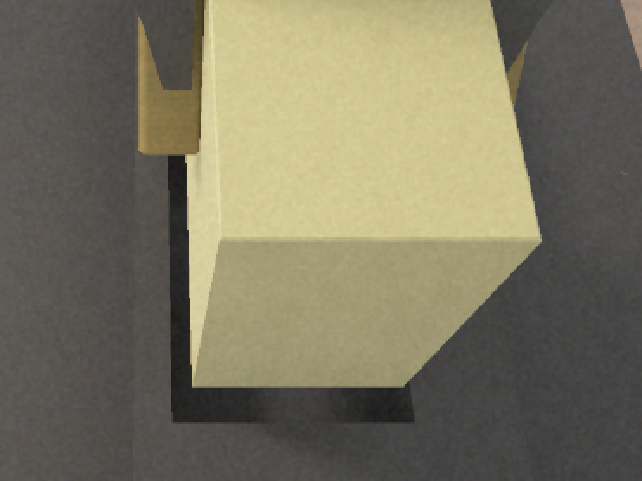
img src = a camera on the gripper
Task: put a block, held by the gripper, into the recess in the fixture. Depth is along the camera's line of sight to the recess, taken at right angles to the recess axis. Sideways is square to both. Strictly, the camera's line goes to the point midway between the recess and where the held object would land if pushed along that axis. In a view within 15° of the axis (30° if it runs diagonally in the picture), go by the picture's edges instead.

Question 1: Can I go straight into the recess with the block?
Yes. It's lined up and straight, so slide it straight in.

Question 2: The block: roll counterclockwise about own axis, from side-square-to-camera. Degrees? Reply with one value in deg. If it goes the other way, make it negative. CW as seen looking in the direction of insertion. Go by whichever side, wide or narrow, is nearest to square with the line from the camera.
21

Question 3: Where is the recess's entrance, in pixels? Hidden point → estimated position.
[280, 253]

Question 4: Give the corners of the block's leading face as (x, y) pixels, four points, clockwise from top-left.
[184, 98], [365, 98], [403, 386], [192, 386]

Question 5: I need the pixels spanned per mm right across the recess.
5.4

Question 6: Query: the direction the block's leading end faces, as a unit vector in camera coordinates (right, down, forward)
[0.00, 0.44, 0.90]

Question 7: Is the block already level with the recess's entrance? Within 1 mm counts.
No

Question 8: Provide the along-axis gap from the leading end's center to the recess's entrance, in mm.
6.8

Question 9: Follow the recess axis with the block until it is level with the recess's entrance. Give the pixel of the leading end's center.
[280, 246]

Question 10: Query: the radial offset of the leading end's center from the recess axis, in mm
1.3

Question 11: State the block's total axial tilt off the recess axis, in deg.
0
